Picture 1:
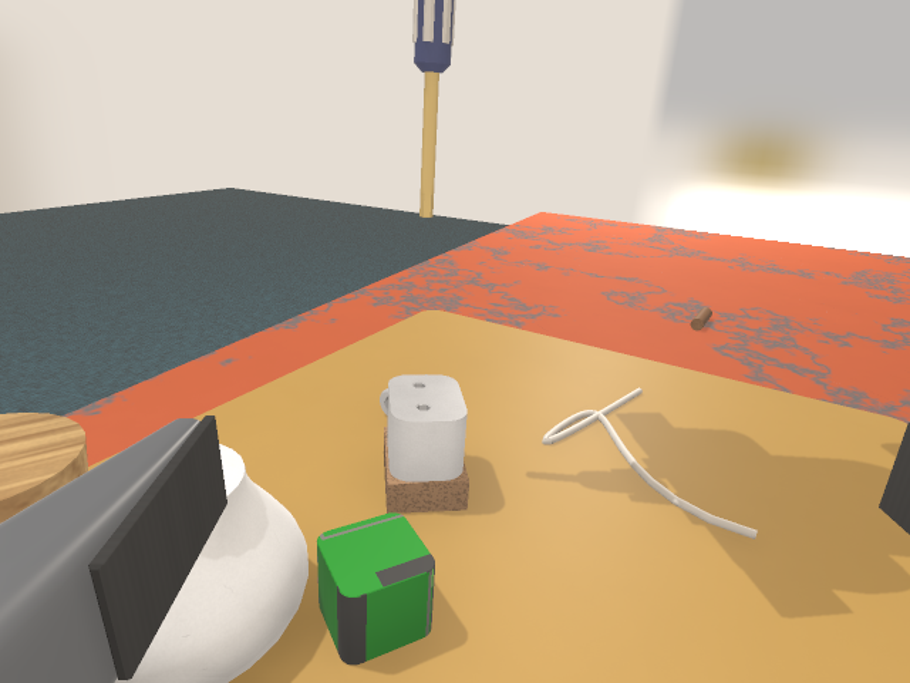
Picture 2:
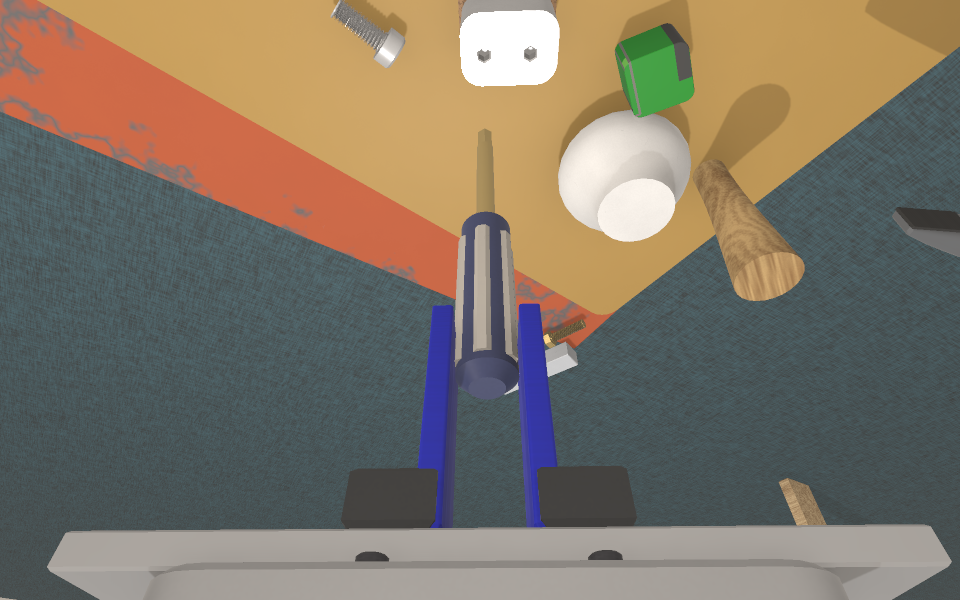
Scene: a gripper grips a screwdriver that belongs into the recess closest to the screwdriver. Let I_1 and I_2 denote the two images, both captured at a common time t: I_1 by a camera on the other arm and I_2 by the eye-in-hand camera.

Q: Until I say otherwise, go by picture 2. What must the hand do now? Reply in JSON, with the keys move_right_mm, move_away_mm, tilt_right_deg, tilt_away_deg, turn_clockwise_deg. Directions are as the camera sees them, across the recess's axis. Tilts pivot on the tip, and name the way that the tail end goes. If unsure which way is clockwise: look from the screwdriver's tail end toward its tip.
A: {"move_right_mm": 0.0, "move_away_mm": 0.0, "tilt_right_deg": 0, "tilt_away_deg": 0, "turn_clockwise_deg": 0}
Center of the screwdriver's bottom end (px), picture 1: (426, 216)
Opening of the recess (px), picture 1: (419, 384)
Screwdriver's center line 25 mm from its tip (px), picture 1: (428, 155)
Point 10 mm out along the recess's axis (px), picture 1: (420, 365)
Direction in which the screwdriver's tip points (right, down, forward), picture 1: [-0.06, 0.93, 0.36]
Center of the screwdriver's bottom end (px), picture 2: (484, 135)
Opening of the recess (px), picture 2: (484, 55)
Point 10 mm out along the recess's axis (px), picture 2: (484, 63)
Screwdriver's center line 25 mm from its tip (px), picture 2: (485, 170)
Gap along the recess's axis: 79.0 mm
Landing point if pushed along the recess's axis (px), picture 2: (484, 55)
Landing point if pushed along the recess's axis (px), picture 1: (419, 384)
